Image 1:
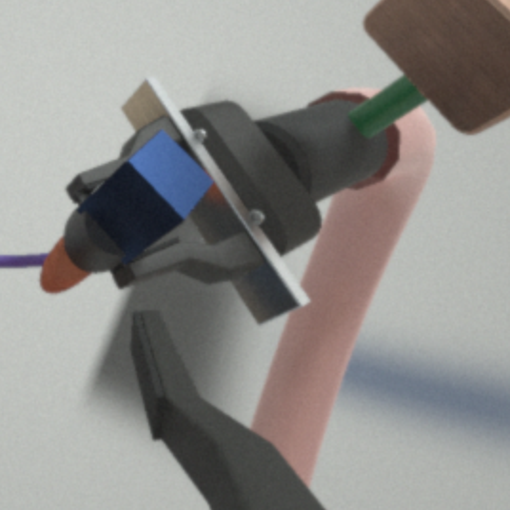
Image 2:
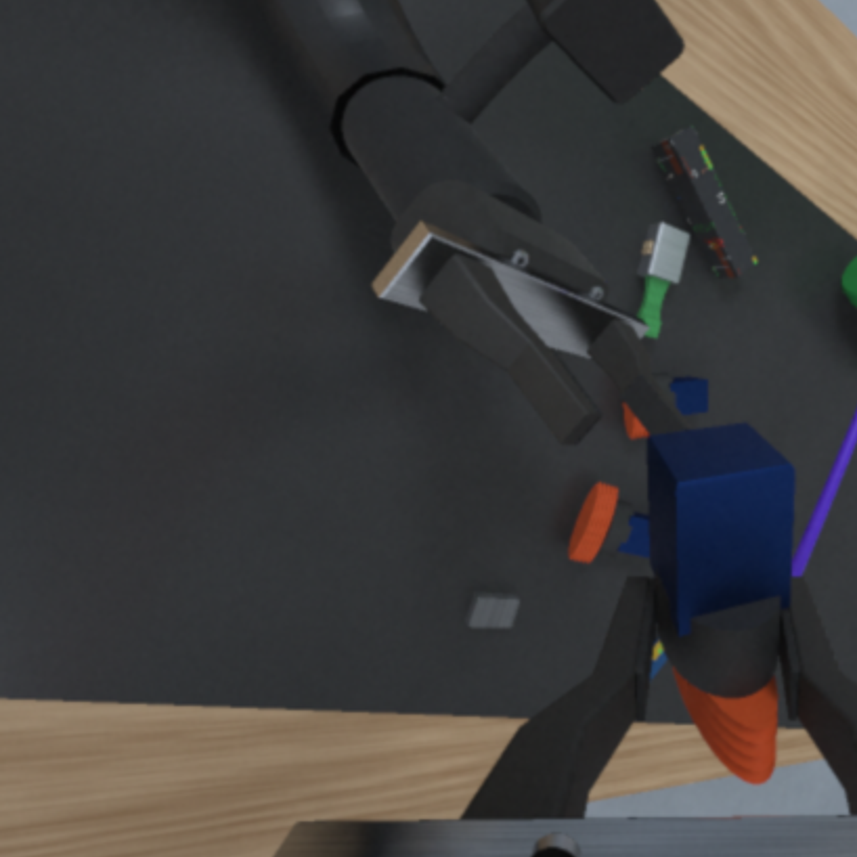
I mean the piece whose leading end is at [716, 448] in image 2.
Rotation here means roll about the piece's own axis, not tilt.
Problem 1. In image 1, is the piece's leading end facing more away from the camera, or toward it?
Toward
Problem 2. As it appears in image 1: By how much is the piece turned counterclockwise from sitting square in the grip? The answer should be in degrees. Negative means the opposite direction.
19
